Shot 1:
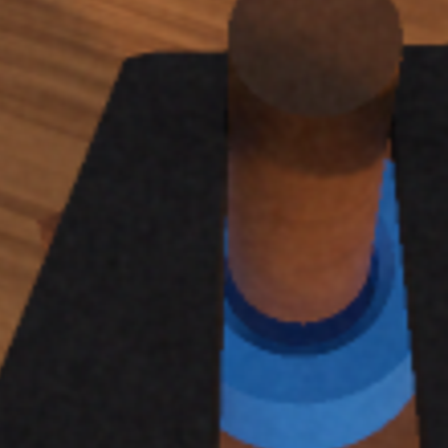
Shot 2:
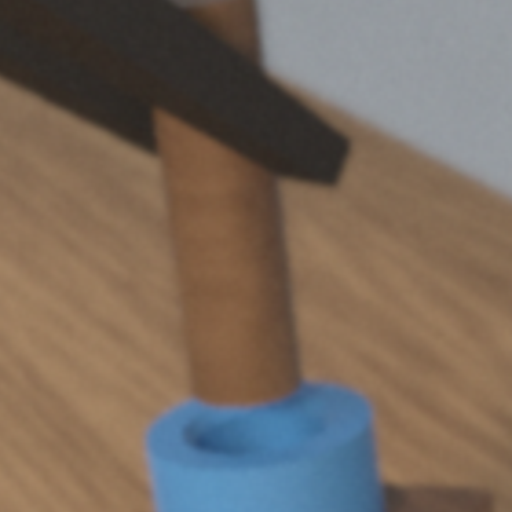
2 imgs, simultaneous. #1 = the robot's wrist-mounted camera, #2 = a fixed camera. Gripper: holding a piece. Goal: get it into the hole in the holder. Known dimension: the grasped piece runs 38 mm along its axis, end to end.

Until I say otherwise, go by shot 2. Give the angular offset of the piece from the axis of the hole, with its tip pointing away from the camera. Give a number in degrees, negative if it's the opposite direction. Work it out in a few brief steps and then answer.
If it were straight, the piece would be seen about 69° from end-on
It's seen about 68° from end-on
Its upper end leans 69 - 68 = 1° nearer to the camera, so its tip points further from the camera
Answer: 1

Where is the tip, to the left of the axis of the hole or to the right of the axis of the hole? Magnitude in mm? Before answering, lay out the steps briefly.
Tip at (247, 385), hole at (258, 423)
Gap along the axis ≈ 4.2 mm
Pushed straight in, it lands at (252, 426)
Its miss has a component of 5.9 px to the left
Scale that way ≈ 10.62 px/mm
Offset = 5.9 / 10.62 = 0.6 mm
Answer: 0.6 mm left

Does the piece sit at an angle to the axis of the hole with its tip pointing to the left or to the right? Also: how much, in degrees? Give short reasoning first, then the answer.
Tip at (247, 385)
30 mm back along its center line: (208, 78)
If it were straight, that would be at (202, 76)
The difference has a component of 5.7 px to the right
At about 11.14 px/mm, that's 5.7 / 11.14 = 0.5 mm
Its upper end leans asin(0.5 / 30) = 1° that way, so its tip points to the left
Answer: 1 degree left

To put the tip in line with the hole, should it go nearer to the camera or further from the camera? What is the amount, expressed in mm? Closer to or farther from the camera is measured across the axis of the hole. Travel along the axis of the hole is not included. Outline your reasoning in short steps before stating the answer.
Shot 2: tip at (247, 385), hole at (258, 423)
Shot 1: tip at (298, 252), hole at (298, 262)
Let g be the gap along the axis, d the offset away from shot 2's camera, and s the offset to the right in shot 2
s ≈ -0.6 mm
In shot 2 it looks 3.7 mm out along the axis: 0.93 g + 0.37 d = 3.7
In shot 1 it looks 0.0 mm across the axis (right is positive): -0.78 d + 0.63 s = 0.0
Solving: g = 4.2 mm, d = -0.5 mm
Answer: 0.5 mm further

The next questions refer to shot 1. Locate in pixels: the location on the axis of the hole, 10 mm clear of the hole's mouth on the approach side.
(298, 214)

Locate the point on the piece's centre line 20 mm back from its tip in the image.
(306, 149)

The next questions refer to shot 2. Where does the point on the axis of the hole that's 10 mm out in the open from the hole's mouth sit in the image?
(244, 325)

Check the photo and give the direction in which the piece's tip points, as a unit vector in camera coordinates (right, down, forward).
[0.10, 0.92, 0.38]

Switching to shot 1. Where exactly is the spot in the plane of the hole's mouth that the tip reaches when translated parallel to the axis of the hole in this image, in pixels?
(299, 272)

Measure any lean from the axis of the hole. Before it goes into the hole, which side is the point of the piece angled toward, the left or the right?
It's angled toward the left.

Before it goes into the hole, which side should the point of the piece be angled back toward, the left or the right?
It should be angled back toward the right.
